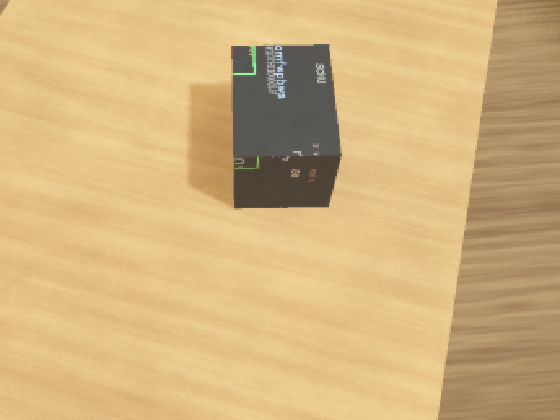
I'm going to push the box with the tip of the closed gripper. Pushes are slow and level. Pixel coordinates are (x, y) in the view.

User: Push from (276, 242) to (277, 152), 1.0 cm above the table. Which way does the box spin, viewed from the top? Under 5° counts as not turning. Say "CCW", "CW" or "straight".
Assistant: straight
